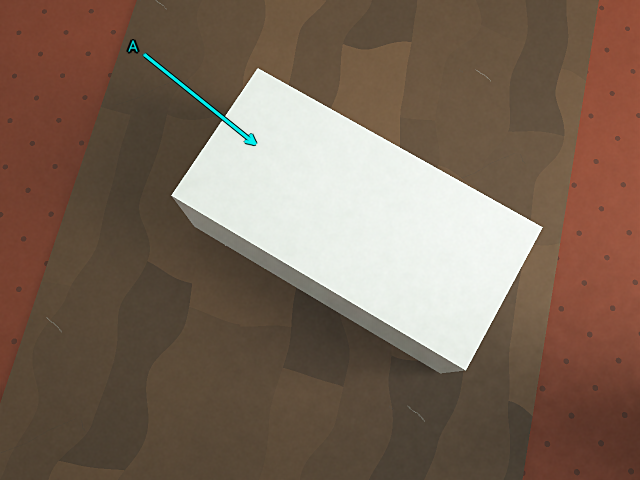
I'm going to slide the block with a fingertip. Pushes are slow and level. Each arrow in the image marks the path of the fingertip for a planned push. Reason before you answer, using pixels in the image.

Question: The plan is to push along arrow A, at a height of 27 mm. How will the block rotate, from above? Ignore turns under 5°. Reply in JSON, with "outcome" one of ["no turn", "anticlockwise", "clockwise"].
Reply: Center of mass: (352, 226)
Path: (144, 55) to (254, 143)
The line of the push goes through the center of mass.
That leaves almost no lever to turn it.
Answer: {"outcome": "no turn"}
